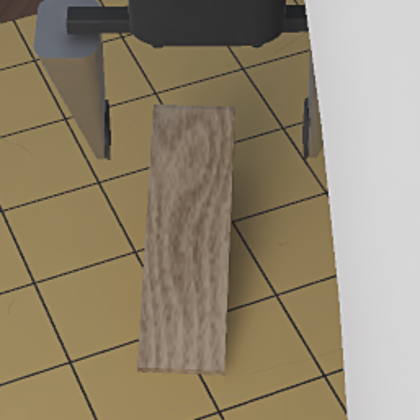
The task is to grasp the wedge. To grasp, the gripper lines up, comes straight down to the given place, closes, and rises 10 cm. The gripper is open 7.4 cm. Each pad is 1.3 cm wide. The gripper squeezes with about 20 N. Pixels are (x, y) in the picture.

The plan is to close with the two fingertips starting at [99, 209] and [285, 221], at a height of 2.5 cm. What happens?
It's held firmly, and lifts cleanly.
